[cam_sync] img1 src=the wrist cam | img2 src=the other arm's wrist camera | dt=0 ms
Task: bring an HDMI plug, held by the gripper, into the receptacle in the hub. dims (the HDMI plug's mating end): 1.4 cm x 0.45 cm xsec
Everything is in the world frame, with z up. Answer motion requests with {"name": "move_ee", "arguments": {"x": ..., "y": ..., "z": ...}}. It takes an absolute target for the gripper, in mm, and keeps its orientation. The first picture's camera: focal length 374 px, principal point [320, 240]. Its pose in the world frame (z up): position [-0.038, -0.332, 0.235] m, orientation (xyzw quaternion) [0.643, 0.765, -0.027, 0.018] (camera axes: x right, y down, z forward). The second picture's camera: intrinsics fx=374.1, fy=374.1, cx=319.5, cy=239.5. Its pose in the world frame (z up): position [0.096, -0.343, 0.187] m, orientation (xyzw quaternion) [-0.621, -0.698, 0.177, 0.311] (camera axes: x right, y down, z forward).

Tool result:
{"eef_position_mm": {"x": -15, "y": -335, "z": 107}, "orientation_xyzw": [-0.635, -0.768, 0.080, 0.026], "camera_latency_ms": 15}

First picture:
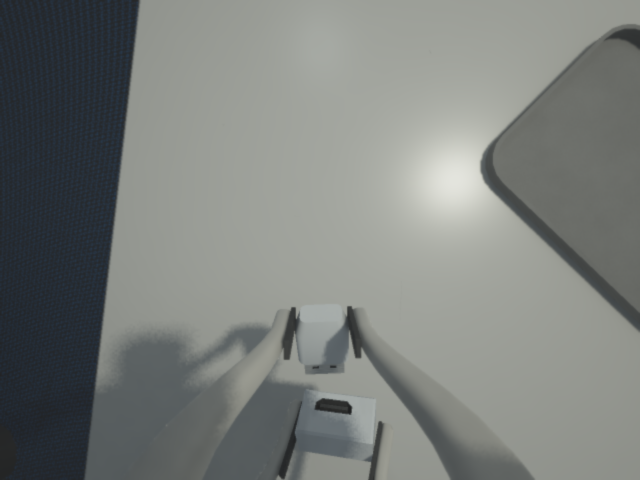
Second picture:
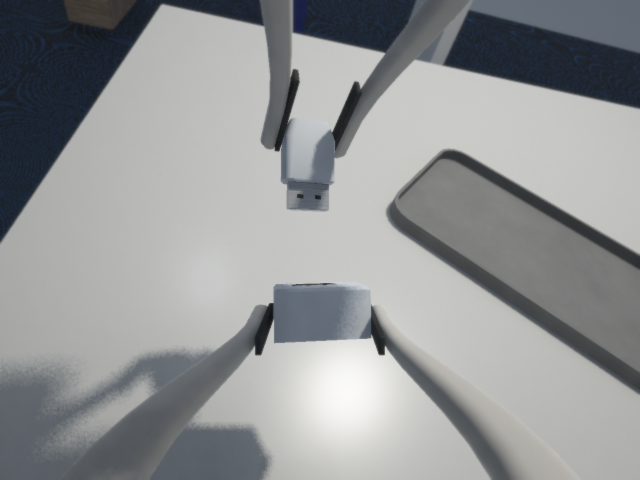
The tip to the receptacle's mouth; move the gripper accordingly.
{"name": "move_ee", "arguments": {"x": 4, "y": -329, "z": 92}}
